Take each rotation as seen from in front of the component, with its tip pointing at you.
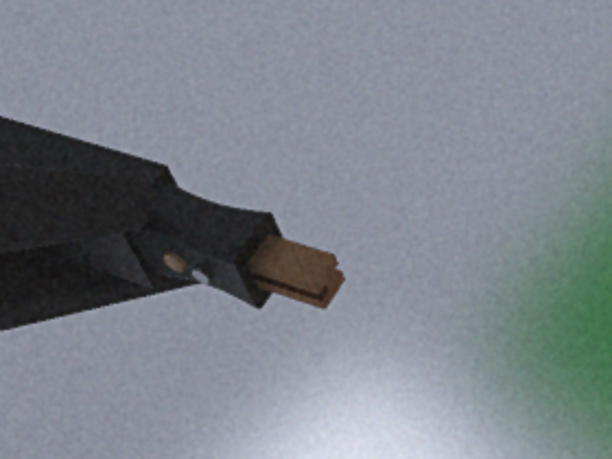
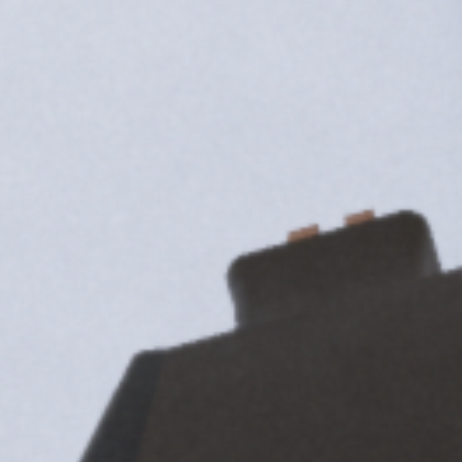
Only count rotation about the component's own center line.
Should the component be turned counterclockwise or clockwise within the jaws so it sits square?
counterclockwise
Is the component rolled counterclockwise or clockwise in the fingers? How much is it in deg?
15.4° clockwise
